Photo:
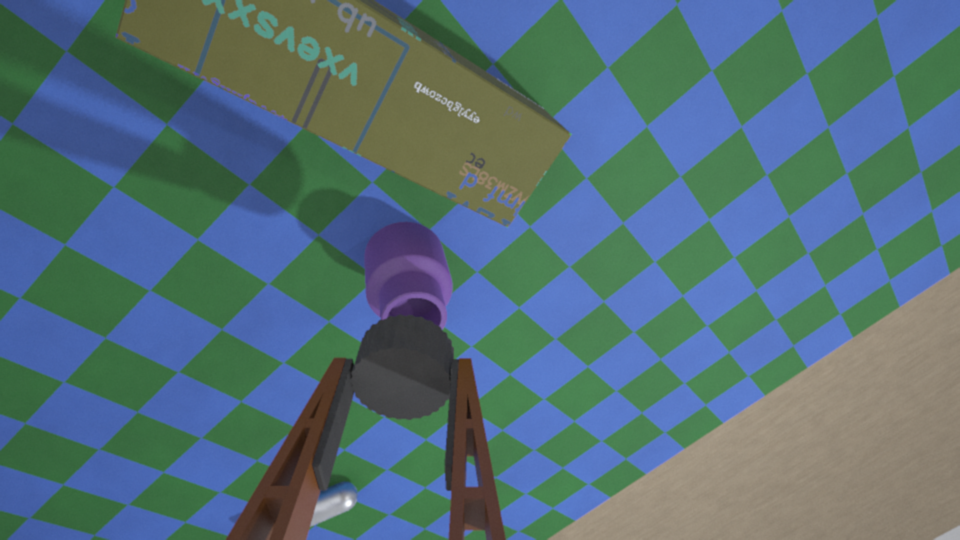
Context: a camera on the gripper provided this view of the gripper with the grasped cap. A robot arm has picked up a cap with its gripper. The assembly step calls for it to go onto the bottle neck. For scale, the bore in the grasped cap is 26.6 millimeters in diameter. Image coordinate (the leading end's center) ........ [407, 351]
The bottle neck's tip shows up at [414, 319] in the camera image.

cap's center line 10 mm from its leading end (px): [403, 373]
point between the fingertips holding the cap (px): [404, 370]
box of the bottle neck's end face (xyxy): [381, 293, 446, 344]
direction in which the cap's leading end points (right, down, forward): [0.00, -0.55, 0.84]
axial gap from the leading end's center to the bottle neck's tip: 23.3 mm
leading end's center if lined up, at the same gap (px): [421, 363]
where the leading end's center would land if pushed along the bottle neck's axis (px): [402, 308]
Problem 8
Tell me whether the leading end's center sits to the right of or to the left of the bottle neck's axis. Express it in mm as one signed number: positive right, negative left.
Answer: -3.8
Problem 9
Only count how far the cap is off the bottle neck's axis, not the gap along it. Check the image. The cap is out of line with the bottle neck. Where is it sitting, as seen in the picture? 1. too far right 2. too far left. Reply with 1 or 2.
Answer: 2
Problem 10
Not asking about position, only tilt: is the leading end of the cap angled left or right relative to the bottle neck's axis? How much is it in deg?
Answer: right, 11.9 degrees
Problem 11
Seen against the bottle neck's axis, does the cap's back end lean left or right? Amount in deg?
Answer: left, 11.9 degrees
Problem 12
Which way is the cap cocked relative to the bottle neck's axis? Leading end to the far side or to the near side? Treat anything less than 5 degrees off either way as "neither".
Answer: neither
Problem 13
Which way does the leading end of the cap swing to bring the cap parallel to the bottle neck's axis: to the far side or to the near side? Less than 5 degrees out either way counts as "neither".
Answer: neither
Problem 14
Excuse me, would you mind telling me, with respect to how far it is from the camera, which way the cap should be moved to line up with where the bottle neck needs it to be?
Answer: Farther from the camera
